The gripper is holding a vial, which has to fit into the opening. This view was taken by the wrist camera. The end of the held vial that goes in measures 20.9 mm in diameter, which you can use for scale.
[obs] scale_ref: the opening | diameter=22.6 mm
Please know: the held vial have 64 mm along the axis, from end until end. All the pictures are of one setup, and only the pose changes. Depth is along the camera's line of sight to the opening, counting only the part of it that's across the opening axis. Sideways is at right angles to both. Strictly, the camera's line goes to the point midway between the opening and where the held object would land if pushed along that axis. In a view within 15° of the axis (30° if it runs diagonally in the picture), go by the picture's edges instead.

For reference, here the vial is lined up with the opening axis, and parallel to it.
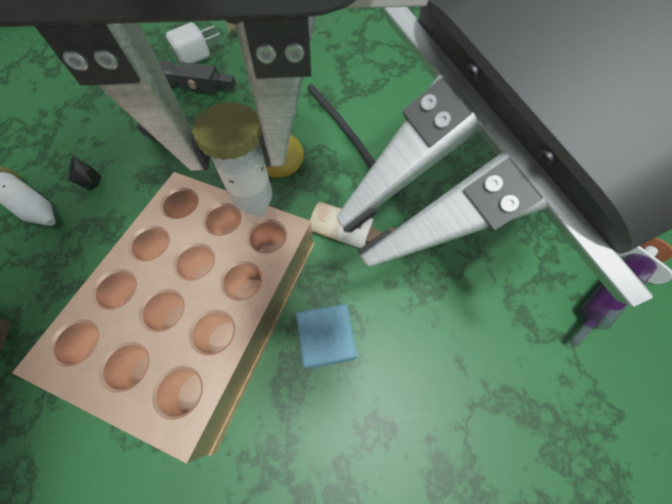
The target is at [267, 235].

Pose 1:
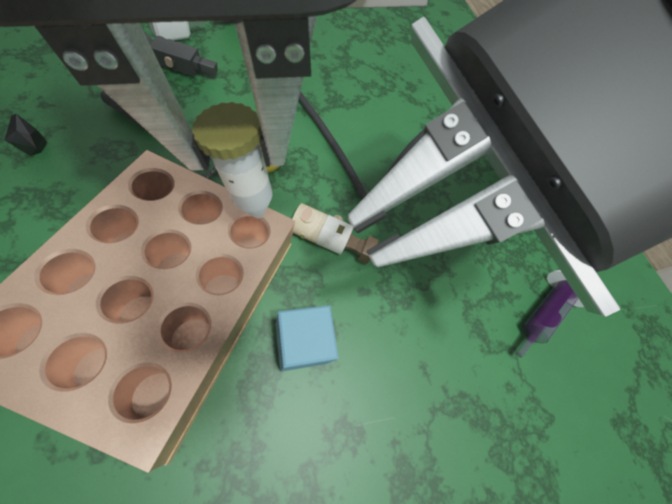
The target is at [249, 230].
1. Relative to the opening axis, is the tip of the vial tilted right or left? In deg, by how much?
right, 13°
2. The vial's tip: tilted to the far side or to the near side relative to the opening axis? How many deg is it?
far side, 1°
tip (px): [259, 214]
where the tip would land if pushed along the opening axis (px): [258, 231]
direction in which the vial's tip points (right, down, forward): [-0.02, 0.44, 0.90]

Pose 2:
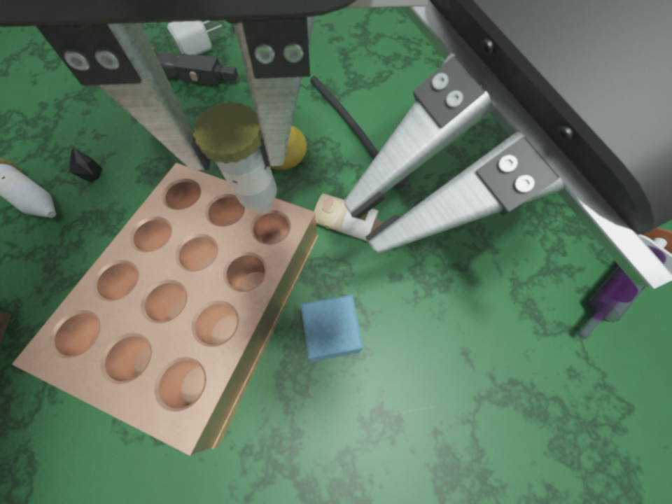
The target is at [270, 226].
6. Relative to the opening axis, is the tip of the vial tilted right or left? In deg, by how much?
right, 4°
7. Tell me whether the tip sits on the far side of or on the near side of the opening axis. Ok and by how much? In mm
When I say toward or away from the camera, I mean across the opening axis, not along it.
0 mm
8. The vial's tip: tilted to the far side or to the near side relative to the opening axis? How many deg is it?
far side, 3°
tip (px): [265, 208]
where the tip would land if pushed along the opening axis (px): [270, 226]
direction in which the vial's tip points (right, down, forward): [0.02, 0.37, 0.93]

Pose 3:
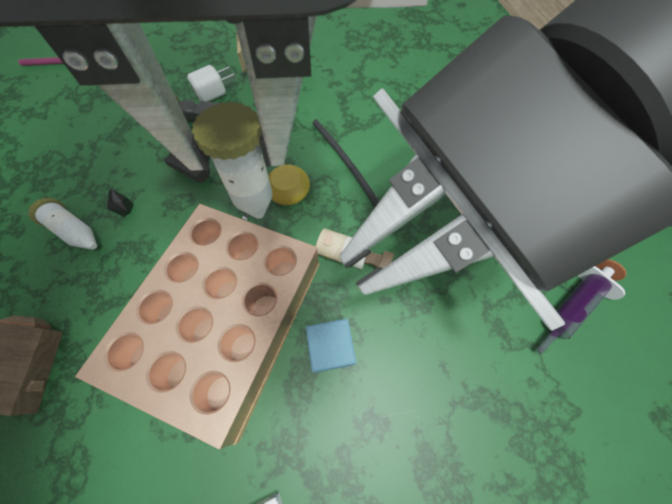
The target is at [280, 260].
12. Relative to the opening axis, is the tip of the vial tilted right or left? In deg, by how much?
0°
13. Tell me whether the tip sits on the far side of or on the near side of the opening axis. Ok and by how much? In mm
near side, 1 mm
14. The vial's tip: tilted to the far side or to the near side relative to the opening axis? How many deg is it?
0°
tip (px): [259, 214]
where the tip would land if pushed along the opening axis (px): [277, 262]
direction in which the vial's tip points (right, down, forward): [-0.02, 0.44, 0.90]

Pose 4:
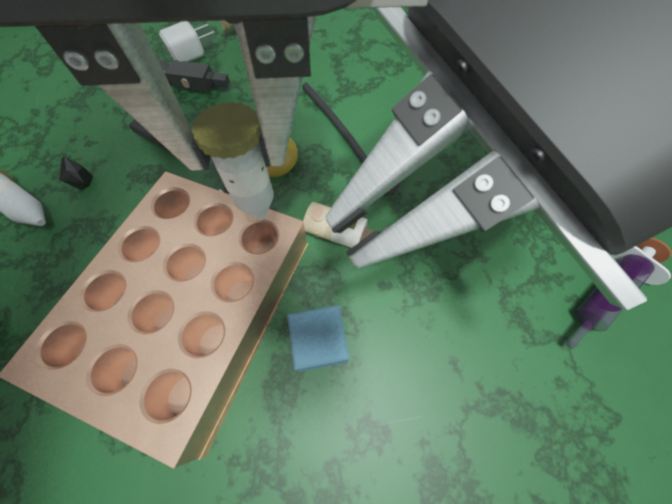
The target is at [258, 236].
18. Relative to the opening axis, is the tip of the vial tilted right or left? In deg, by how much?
right, 1°
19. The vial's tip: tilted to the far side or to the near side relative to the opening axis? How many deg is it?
near side, 2°
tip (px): [261, 216]
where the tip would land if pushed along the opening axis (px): [267, 235]
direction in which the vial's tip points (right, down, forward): [0.00, 0.46, 0.89]

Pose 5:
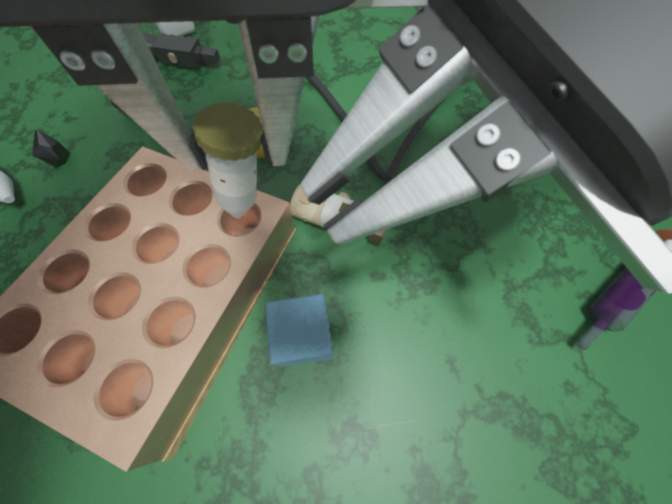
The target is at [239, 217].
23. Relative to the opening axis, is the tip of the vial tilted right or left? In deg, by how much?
left, 11°
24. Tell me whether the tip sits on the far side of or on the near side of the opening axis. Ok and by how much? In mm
0 mm
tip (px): [237, 214]
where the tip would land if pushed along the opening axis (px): [238, 217]
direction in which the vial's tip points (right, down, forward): [-0.22, 0.44, 0.87]

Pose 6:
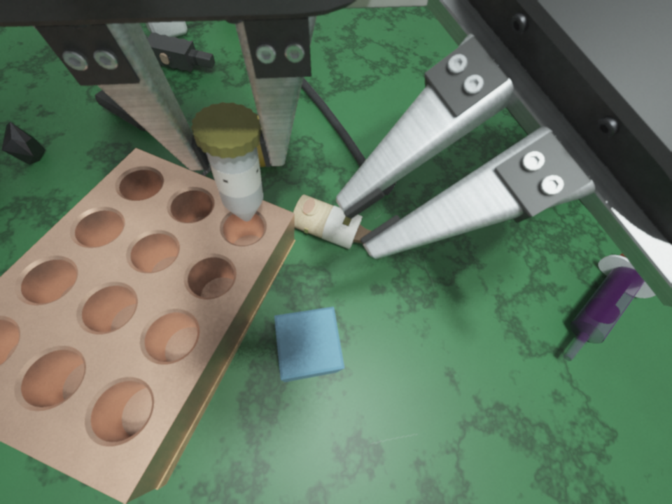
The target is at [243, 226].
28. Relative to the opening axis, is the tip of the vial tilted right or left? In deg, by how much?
0°
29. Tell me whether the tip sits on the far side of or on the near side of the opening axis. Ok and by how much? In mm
far side, 5 mm
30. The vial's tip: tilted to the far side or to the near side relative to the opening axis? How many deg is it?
0°
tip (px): [246, 217]
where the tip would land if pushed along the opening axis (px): [246, 217]
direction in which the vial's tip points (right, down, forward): [-0.12, 0.47, 0.87]

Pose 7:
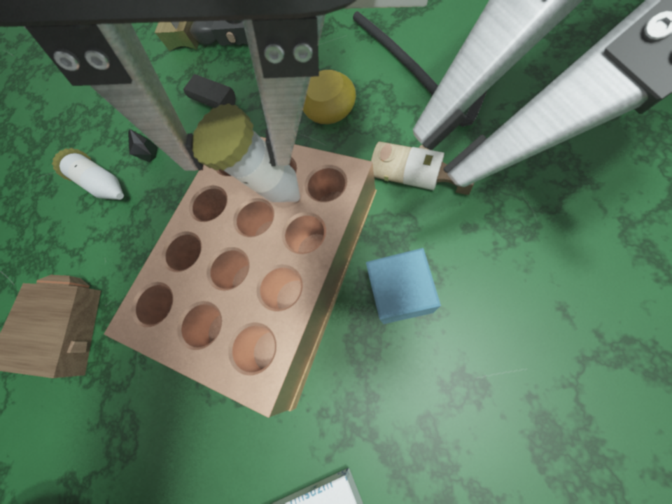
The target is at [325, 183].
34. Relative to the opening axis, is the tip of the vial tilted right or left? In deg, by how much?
right, 13°
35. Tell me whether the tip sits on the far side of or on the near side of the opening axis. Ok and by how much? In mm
near side, 3 mm
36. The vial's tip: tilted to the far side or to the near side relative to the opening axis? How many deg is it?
far side, 1°
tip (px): [296, 197]
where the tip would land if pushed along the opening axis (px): [297, 200]
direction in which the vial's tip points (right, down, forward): [0.36, 0.23, 0.90]
